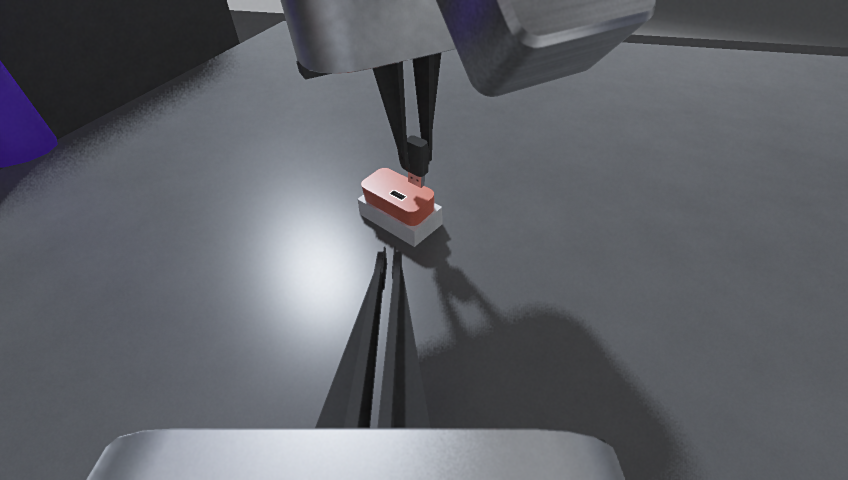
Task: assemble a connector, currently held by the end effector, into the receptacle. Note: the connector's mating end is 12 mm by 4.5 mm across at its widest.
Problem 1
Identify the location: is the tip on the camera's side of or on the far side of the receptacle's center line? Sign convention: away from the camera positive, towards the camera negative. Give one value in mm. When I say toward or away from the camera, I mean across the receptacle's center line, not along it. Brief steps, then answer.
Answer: Tip at (416, 183), receptacle at (397, 195)
Gap along the axis ≈ 8.5 mm
Pushed straight in, it lands at (416, 192)
Its miss has a component of 0.6 px away from the camera
Scale that way ≈ 0.88 px/mm
Offset = 0.6 / 0.88 = 0.7 mm
=> 0.7
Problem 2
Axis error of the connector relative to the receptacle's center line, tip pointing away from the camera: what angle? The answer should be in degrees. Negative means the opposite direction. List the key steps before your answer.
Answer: Tip at (416, 183)
30 mm back along its center line: (416, 148)
If it were straight, that would be at (413, 148)
The difference has a component of 0.9 px towards the camera
At about 0.86 px/mm, that's 0.9 / 0.86 = 1.0 mm
Its tail end leans asin(1.0 / 30) = 2° that way, so its tip points away from the camera
=> 2
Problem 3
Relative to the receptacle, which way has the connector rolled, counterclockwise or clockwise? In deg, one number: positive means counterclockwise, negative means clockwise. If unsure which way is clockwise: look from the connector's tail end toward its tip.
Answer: 5
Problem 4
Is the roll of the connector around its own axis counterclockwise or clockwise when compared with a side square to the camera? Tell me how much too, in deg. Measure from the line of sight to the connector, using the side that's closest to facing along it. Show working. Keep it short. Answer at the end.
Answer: Across its tip, its midline runs from (409, 180) to (423, 186)
Square to the camera, that would run from (407, 183) to (424, 183)
So it's rolled about 35° clockwise
=> clockwise, 35 degrees
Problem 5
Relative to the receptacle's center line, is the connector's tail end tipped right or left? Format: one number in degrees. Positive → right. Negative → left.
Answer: 4
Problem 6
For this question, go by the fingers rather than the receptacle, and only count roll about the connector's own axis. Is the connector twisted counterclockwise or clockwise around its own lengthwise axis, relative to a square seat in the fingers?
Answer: counterclockwise
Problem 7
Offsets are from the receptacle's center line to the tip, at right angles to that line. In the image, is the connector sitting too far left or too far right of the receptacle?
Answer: Right
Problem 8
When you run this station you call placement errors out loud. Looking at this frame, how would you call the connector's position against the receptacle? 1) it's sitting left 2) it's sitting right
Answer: 2
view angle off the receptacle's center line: 50 degrees
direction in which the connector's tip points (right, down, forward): [-0.02, 0.65, 0.76]
